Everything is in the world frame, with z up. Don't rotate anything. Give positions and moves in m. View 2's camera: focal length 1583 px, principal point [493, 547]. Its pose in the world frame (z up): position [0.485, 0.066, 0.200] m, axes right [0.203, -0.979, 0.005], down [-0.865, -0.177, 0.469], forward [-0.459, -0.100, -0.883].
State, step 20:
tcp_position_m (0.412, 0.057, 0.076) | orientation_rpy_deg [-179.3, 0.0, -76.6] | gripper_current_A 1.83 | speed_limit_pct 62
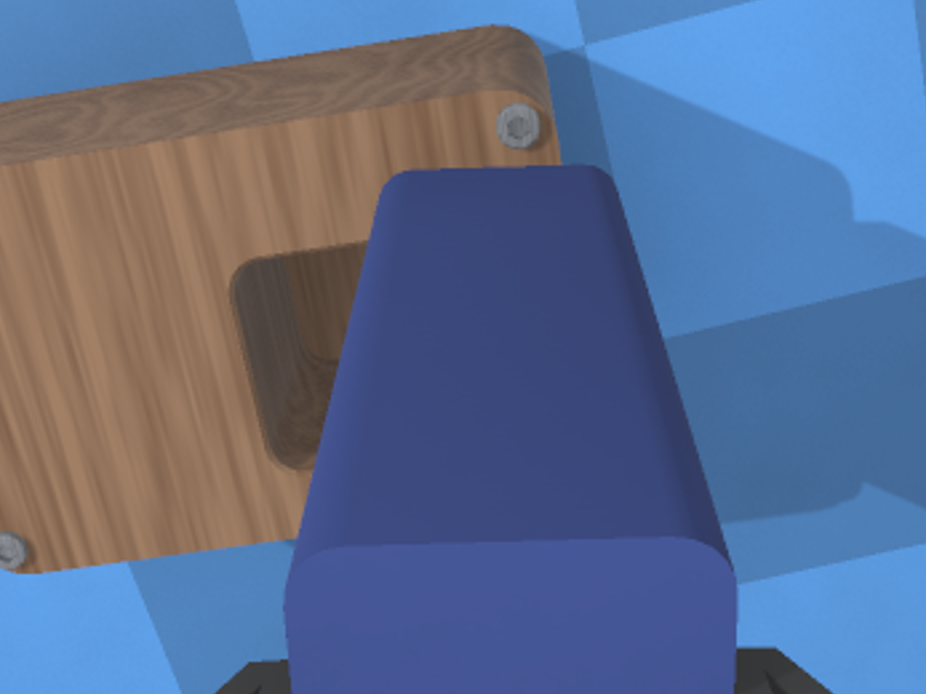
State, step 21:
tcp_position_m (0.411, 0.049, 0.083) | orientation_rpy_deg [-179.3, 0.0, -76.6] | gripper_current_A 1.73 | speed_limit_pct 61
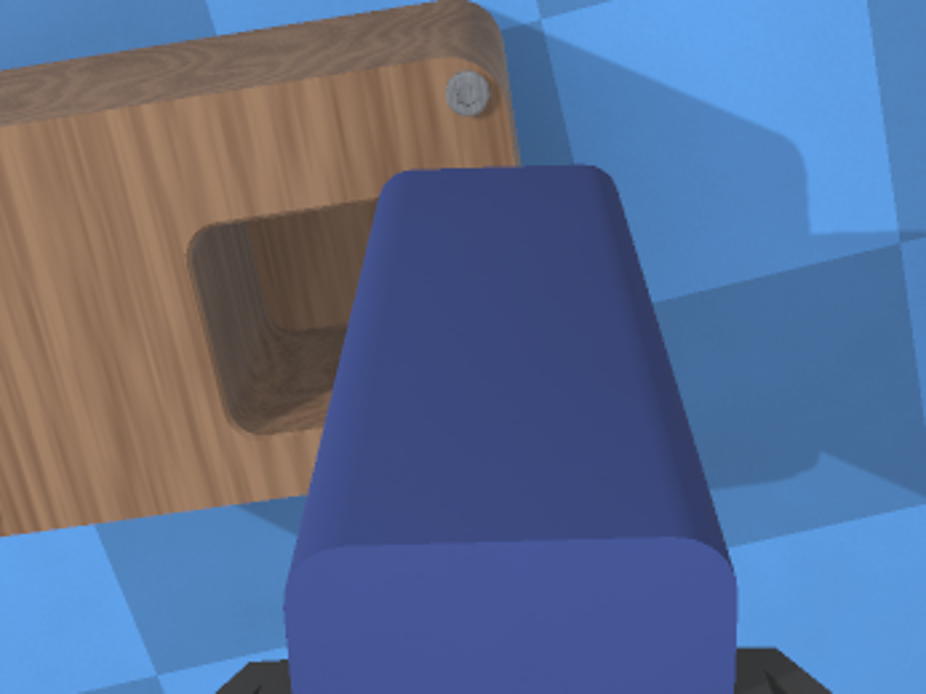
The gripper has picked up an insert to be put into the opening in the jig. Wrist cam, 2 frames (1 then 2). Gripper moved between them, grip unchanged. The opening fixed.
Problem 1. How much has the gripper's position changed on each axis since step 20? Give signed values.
(-0.001, -0.008, 0.007)

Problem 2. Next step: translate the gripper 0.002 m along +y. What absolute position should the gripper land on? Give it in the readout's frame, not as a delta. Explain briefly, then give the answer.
Now at (0.411, 0.049, 0.083)
Move by (0.000, 0.002, 0.000)
x: 0.411 + 0.000 = 0.411
y: 0.049 + 0.002 = 0.051
z: 0.083 + 0.000 = 0.083
Answer: (0.411, 0.051, 0.083)
